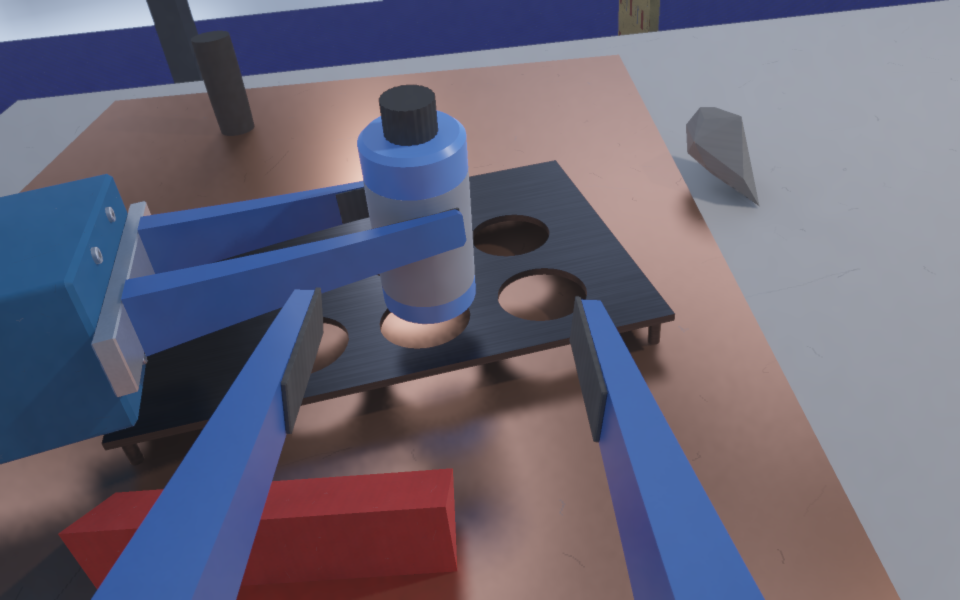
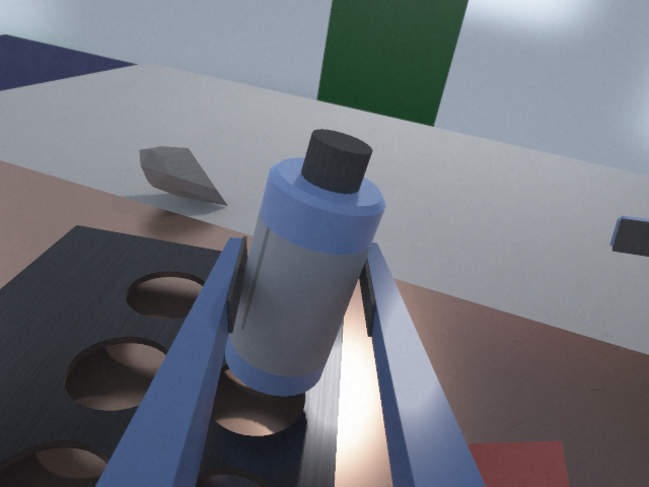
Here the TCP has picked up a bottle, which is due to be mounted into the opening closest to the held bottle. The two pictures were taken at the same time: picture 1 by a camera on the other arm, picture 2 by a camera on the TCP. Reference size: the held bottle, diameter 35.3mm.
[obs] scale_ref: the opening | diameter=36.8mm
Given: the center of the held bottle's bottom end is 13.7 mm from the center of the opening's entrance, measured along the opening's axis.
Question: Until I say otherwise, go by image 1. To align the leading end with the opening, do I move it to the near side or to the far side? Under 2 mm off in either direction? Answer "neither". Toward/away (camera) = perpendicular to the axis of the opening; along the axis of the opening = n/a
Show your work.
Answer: Image 1: leading end at [430, 295], opening at [425, 318]
Image 2: leading end at [273, 361], opening at [255, 393]
Let g be the gap along the axis, d the offset away from image 1's camera, and s the offset to the right in image 1
s ≈ 3.5 mm
In image 1 it looks 8.3 mm out along the axis: 0.8 g + 0.6 d = 8.3
In image 2 it looks 4.7 mm across the axis (right is positive): -0.98 d + 0.18 s = 4.7
Solving: g = 13.5 mm, d = -4.2 mm
Answer: far side
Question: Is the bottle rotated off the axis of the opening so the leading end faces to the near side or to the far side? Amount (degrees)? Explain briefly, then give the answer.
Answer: If it were straight, the bottle would be seen about 54° from end-on
It's seen about 48° from end-on
Its top leans 54 - 48 = 6° to the near side, so its leading end points to the far side
Answer: far side, 6°
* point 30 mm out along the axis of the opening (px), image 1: [414, 256]
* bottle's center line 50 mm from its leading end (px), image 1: [417, 187]
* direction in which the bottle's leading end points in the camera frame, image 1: [0.04, 0.73, 0.68]
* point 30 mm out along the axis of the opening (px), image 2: [264, 329]
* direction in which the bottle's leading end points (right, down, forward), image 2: [-0.28, 0.85, 0.45]
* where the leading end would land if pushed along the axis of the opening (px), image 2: [269, 389]
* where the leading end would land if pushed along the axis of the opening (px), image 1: [434, 323]
